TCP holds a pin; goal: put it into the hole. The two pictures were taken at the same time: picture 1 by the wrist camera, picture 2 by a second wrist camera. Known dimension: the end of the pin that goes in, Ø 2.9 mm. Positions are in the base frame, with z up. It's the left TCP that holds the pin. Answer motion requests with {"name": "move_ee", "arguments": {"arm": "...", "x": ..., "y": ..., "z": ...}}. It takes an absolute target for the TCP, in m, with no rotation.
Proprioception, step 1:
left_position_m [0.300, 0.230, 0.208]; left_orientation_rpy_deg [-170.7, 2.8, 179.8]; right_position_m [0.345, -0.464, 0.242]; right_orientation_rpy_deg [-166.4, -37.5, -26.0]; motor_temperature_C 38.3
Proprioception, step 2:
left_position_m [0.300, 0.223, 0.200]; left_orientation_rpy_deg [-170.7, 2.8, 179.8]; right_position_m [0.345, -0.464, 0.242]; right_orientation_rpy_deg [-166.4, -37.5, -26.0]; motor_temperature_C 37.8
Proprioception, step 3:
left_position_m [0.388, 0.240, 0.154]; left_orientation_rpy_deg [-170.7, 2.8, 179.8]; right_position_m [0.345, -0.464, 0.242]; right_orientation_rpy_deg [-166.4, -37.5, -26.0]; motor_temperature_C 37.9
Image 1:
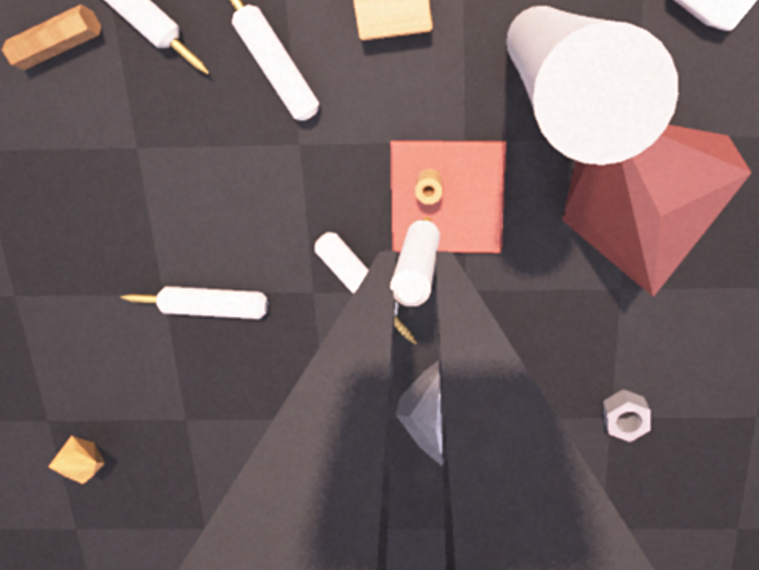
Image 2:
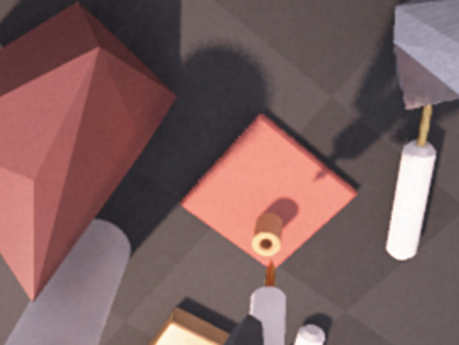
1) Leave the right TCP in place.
{"name": "move_ee", "arguments": {"arm": "right", "x": 0.345, "y": -0.464, "z": 0.242}}
